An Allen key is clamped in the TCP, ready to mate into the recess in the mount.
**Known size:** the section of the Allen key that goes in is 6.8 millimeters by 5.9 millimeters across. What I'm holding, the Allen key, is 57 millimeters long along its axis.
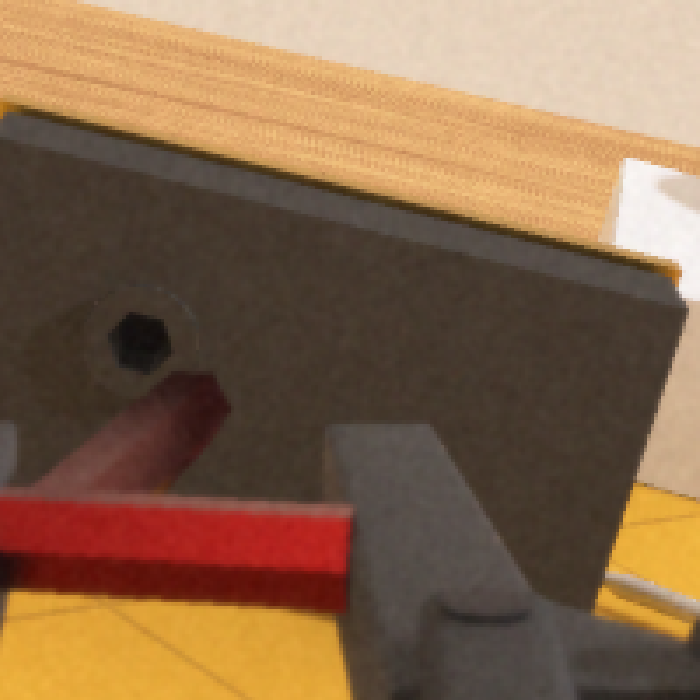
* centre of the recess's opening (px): [140, 343]
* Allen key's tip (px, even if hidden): [193, 406]
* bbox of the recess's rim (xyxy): [107, 312, 172, 374]
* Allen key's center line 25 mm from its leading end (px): [137, 458]
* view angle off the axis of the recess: 16 deg
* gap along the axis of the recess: 42 mm
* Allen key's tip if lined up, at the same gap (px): [100, 474]
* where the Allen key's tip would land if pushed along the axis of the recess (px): [217, 285]
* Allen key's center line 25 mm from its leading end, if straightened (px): [173, 504]
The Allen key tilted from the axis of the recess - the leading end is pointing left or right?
right
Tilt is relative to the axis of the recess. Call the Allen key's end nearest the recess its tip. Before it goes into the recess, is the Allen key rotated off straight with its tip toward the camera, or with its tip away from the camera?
It's rotated with its tip away from the camera.
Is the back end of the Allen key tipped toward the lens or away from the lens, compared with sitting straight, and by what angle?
Toward the lens, 6°
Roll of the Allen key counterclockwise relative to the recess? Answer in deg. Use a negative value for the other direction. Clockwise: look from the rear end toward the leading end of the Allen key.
13
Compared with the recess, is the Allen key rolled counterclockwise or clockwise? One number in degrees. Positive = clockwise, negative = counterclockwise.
-13
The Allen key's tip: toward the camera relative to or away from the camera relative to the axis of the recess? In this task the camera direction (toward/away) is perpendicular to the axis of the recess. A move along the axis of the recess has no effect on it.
toward
